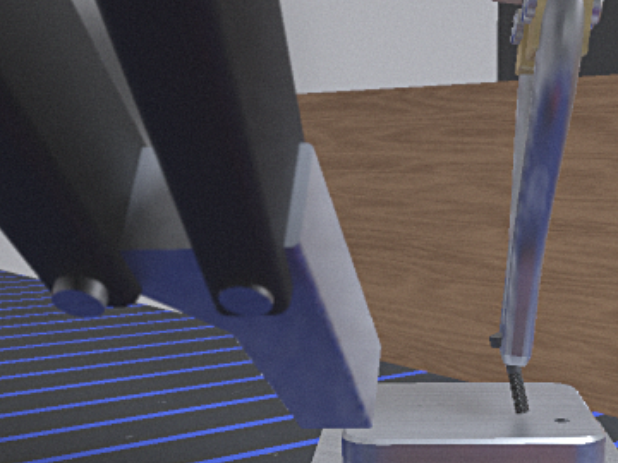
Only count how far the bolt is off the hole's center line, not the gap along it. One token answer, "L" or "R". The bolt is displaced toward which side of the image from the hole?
L
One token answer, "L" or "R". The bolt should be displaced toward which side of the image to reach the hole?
R
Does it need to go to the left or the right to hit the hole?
right
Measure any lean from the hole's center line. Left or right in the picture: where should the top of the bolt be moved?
Right
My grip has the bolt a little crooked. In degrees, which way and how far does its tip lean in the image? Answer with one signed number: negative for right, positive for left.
-12°
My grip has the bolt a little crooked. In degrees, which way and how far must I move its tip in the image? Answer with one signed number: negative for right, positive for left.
12°
